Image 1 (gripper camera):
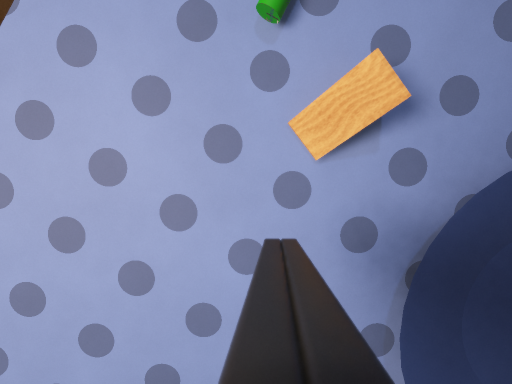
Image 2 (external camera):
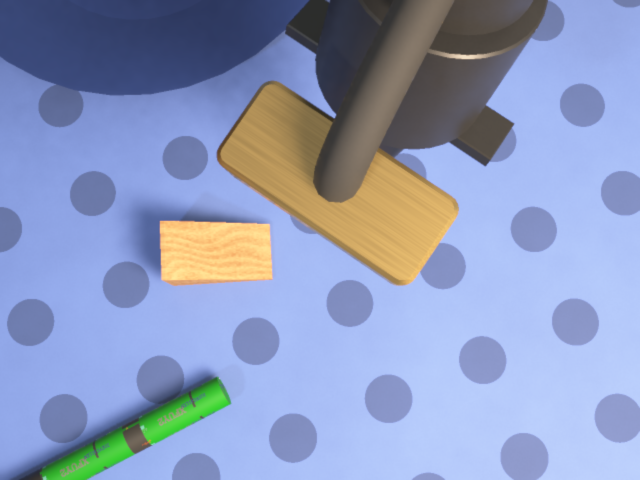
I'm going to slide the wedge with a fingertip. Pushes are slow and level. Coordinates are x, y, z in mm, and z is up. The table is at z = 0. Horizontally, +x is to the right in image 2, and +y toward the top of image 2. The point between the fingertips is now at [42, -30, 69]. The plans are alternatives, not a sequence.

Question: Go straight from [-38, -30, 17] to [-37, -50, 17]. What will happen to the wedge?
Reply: It slides along with almost no turn.

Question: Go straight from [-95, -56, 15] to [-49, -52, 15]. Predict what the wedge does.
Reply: It slides, and turns clockwise by about 30° (seen from above).

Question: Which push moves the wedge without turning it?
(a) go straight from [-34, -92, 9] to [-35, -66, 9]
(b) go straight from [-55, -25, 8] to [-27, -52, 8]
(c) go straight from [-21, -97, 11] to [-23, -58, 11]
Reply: (a)

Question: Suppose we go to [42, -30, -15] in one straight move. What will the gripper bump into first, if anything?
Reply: The table

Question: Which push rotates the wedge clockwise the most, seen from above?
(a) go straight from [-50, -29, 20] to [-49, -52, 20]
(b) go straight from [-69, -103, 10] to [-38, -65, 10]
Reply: (b)
